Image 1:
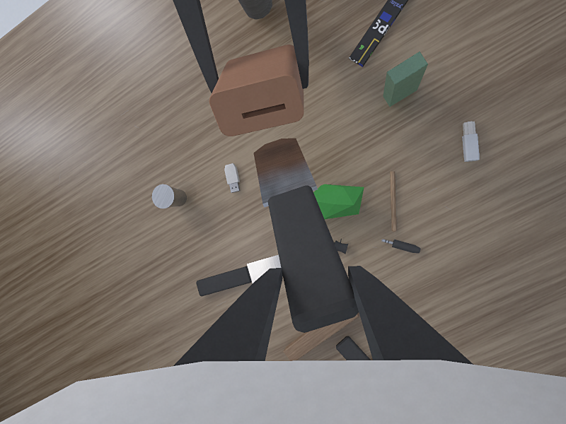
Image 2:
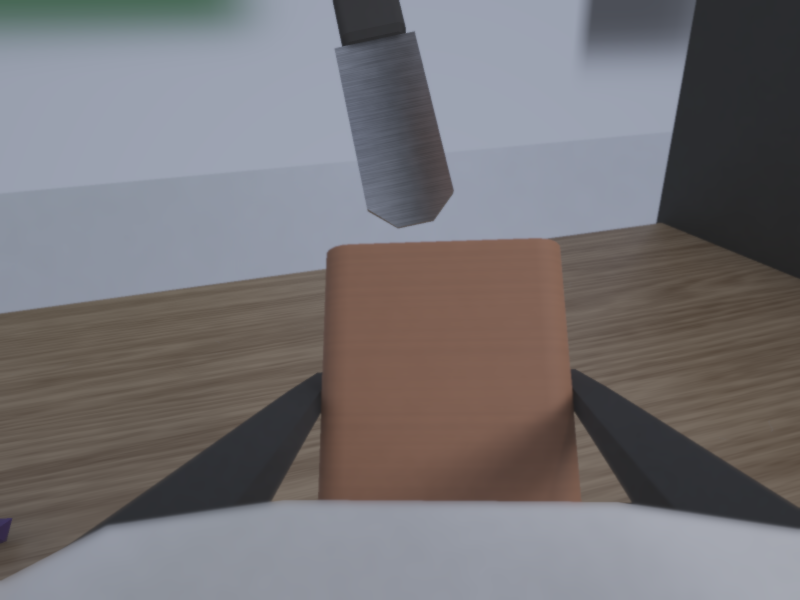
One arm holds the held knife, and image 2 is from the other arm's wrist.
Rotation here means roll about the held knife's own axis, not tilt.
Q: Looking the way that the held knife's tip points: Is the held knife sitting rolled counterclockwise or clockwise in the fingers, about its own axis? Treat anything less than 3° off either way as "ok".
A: Counterclockwise

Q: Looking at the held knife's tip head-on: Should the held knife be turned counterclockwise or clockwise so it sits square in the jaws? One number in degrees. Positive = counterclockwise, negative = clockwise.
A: 12

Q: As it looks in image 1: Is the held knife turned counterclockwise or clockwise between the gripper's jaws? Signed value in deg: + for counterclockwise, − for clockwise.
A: 12
